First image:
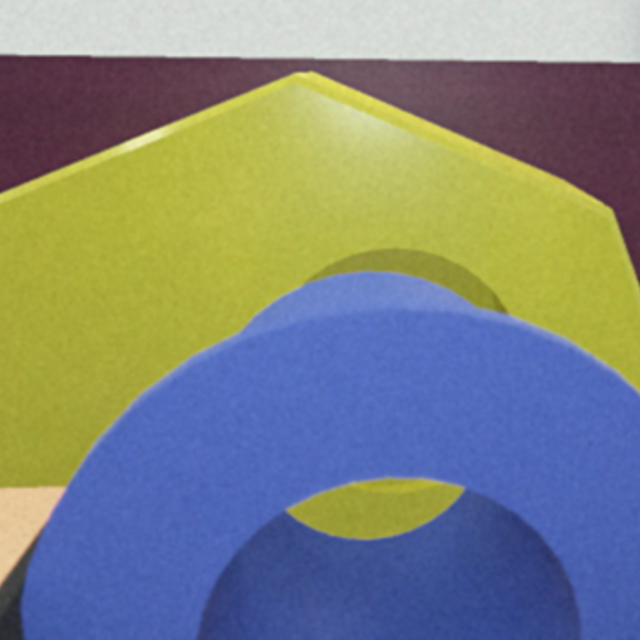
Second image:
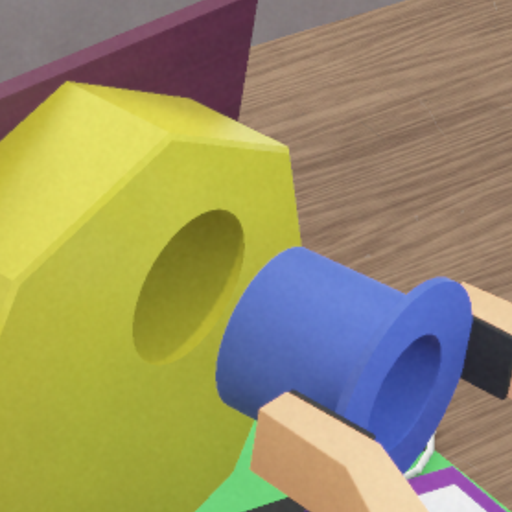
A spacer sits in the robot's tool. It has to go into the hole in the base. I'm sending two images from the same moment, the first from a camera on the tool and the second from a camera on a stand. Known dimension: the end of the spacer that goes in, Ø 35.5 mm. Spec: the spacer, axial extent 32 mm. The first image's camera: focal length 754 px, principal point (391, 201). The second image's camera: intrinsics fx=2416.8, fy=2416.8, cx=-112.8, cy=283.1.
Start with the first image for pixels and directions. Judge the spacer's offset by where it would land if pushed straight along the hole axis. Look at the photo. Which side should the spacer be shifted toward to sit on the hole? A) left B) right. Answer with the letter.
B

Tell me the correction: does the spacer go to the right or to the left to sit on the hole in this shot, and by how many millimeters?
To the right, 3 millimeters

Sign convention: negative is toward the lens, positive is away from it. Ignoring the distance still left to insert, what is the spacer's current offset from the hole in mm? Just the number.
-3

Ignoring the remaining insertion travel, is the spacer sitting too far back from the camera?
No.

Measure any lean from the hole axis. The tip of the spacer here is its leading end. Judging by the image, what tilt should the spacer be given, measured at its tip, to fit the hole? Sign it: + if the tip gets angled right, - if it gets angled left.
3°

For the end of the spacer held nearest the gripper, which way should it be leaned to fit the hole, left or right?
left

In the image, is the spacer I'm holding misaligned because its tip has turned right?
No
